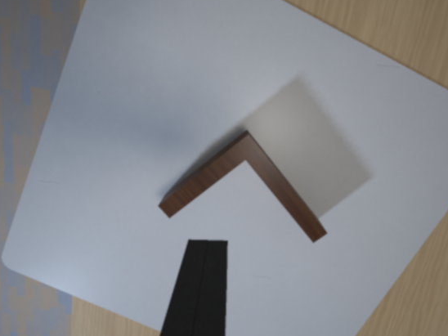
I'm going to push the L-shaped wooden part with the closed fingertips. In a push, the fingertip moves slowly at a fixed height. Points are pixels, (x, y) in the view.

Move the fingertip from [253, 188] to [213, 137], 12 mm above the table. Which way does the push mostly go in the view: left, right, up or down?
up

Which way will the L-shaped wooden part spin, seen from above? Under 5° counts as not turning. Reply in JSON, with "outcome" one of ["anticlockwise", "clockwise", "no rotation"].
{"outcome": "no rotation"}
